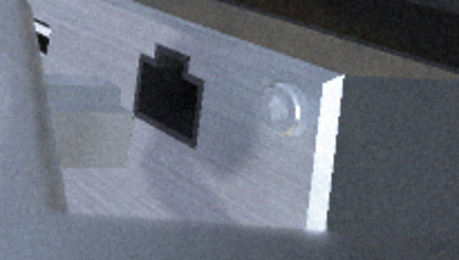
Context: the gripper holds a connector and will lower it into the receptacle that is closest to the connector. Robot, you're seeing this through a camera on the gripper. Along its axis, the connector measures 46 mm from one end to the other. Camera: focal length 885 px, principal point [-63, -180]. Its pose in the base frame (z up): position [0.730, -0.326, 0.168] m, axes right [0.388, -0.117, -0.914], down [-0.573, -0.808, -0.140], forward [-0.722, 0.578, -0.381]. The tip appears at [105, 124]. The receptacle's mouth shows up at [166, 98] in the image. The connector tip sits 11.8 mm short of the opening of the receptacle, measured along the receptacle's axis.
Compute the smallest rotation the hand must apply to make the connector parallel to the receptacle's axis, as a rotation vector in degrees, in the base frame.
[0, 0, 0]

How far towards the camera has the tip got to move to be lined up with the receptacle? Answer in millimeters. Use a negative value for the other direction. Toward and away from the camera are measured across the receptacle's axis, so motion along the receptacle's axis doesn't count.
-2.6

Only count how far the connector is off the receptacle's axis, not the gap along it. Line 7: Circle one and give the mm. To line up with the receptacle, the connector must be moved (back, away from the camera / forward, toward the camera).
Back, away from the camera, 2.6 mm

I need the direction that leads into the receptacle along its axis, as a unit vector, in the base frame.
[0.00, 0.00, -1.00]

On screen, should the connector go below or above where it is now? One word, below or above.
above

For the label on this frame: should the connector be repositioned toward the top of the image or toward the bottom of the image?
Top
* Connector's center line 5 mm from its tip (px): [71, 124]
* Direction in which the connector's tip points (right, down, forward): [0.91, 0.14, 0.38]
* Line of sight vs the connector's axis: 56°
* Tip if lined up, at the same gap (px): [92, 96]
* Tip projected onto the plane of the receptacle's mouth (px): [180, 125]
